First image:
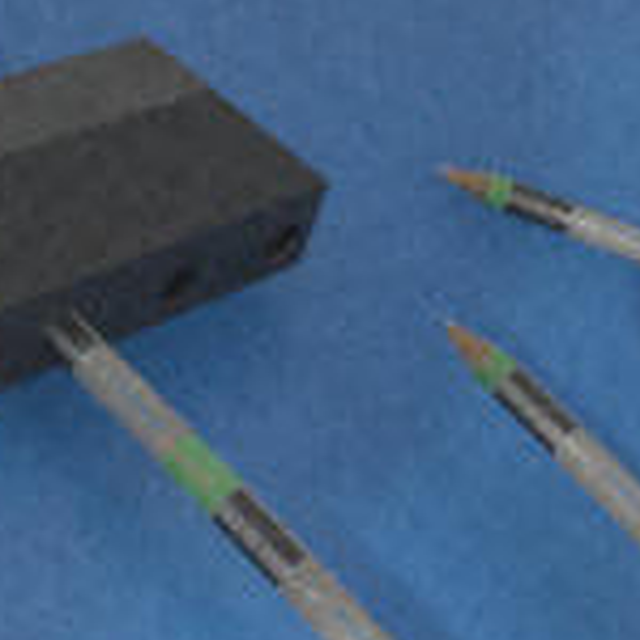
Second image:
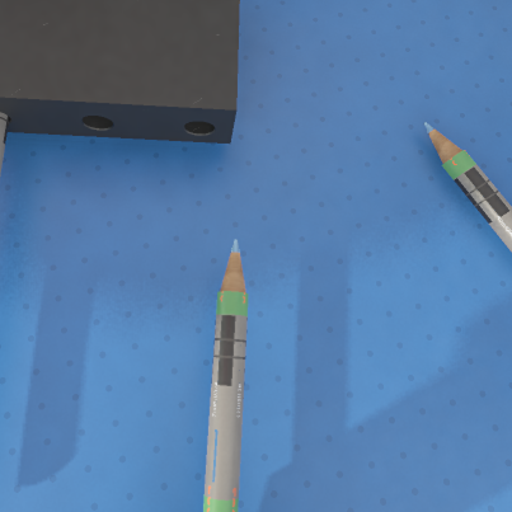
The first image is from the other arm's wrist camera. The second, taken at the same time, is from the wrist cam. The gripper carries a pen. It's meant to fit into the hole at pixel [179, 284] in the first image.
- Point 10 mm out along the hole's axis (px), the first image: [212, 314]
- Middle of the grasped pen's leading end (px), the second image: [236, 239]
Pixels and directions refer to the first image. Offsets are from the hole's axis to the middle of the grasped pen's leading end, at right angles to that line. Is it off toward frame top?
Yes
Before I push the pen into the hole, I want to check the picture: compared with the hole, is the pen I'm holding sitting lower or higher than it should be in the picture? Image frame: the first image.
higher
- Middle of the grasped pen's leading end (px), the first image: [437, 315]
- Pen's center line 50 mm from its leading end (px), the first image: [606, 482]
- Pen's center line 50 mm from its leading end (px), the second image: [225, 431]
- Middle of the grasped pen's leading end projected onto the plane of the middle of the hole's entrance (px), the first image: [321, 215]
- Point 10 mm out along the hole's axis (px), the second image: [94, 153]
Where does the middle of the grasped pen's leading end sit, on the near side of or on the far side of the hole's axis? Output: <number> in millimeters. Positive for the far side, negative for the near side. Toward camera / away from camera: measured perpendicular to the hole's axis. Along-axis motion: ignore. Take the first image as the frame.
30
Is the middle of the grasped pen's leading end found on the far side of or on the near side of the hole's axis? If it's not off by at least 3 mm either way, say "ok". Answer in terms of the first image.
Far side
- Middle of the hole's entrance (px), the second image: [97, 123]
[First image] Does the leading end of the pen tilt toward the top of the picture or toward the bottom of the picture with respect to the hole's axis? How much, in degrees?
Up, 2°
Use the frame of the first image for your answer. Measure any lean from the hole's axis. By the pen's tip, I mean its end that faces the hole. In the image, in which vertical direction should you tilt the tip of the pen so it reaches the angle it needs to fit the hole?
Down
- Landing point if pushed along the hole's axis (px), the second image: [238, 126]
